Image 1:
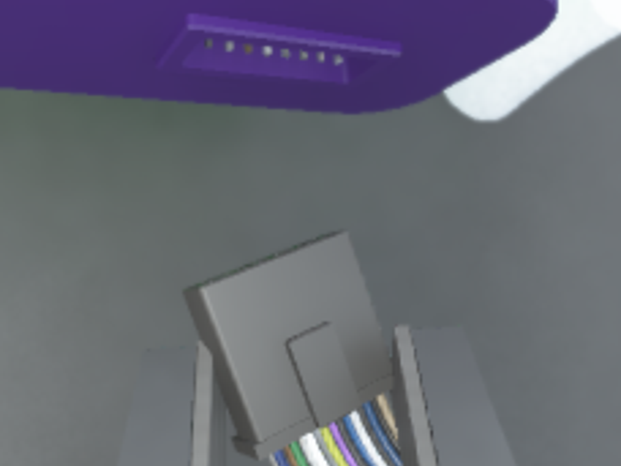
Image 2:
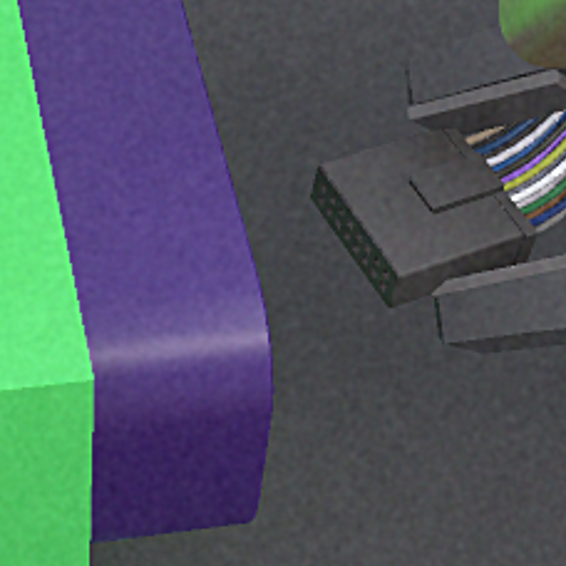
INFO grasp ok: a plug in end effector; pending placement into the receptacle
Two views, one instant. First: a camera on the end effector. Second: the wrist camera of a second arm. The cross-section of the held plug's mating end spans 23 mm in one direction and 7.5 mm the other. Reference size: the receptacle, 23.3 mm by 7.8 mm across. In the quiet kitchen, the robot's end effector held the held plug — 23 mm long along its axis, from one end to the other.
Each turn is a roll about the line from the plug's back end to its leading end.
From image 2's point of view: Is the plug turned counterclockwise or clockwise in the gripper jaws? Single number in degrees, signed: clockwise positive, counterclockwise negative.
-28

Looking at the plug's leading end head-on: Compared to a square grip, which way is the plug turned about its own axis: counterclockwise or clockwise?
counterclockwise

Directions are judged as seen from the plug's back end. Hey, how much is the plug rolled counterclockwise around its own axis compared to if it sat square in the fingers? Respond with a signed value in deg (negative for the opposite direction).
-28

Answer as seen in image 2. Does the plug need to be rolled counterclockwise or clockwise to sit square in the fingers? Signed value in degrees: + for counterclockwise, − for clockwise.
-28
